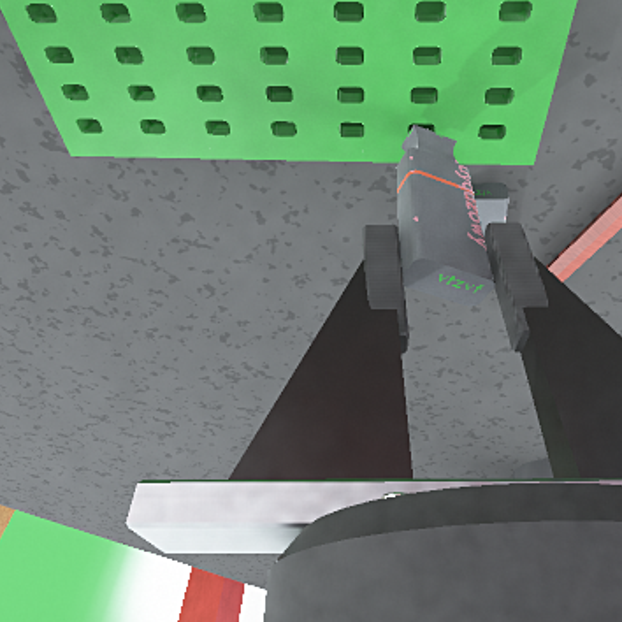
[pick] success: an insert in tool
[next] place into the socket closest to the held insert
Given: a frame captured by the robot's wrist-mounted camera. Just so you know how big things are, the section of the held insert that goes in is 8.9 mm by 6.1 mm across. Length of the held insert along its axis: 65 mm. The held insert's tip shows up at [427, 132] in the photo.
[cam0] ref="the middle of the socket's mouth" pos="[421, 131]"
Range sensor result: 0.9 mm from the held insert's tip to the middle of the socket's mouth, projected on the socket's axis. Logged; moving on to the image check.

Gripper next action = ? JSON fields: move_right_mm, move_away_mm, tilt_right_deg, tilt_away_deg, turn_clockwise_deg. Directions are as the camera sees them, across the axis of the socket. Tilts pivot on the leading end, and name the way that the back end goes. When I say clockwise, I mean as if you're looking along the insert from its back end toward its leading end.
{"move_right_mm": -2.0, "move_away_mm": -0.2, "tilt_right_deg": 0, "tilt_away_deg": 1, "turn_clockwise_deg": -23}

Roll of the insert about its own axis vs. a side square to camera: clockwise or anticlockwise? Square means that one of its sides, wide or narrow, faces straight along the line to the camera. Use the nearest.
Clockwise

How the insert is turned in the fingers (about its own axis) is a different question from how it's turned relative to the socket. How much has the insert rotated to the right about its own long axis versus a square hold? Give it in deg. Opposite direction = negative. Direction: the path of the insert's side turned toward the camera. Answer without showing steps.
24

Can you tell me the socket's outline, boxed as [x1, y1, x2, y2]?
[408, 123, 434, 138]

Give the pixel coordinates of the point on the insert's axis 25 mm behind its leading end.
[433, 177]

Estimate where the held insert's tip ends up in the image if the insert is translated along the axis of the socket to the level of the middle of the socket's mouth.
[426, 131]

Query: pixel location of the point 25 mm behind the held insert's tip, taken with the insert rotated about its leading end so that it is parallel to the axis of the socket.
[432, 178]
